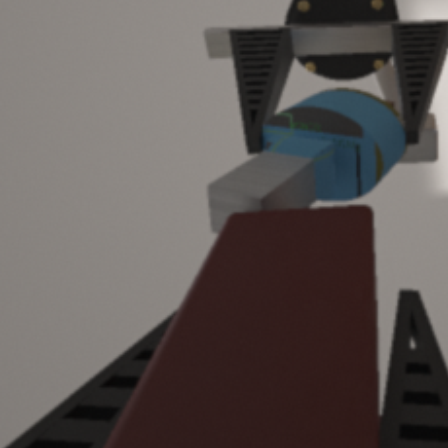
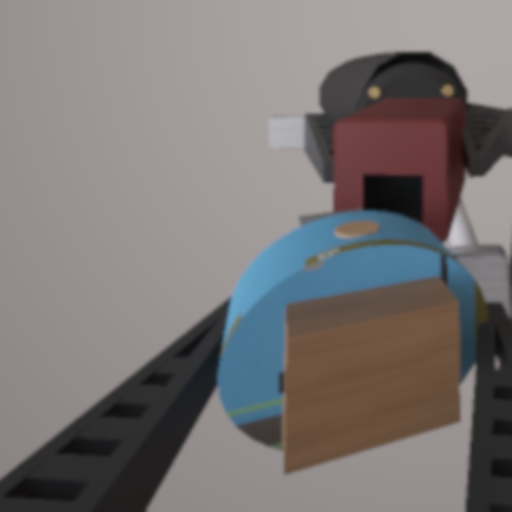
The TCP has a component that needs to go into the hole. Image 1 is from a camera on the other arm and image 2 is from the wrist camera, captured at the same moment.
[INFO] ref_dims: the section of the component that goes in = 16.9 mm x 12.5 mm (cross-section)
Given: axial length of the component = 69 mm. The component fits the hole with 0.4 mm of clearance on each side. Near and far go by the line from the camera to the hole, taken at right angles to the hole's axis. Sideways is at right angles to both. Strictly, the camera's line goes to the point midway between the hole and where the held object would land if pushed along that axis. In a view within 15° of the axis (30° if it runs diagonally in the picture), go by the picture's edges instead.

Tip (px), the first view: (235, 216)
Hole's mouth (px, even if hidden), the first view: (307, 253)
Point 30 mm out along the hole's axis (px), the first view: (320, 188)
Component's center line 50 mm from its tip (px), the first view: (338, 139)
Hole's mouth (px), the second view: (392, 198)
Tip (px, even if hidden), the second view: (330, 234)
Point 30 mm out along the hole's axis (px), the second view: (363, 238)
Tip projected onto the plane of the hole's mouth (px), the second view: (334, 229)
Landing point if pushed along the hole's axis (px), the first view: (230, 225)

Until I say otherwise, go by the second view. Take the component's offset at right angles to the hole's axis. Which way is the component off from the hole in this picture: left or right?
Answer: left

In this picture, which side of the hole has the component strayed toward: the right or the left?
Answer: It has strayed toward the left.

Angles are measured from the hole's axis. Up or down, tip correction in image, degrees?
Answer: Up 2°

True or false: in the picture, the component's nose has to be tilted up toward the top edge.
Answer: True

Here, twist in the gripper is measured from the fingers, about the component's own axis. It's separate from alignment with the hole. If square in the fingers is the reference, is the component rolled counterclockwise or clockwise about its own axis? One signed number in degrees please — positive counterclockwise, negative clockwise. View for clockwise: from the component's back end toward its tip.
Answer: 0

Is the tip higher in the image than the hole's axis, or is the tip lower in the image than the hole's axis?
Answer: Lower

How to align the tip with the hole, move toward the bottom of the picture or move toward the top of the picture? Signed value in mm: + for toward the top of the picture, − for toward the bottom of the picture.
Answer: +9.0

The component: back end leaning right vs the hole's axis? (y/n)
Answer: Yes

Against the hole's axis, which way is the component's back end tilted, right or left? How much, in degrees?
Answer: Right, 25 degrees

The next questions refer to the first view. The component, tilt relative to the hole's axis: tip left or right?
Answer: Left

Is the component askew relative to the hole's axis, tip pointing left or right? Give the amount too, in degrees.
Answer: Left, 24 degrees
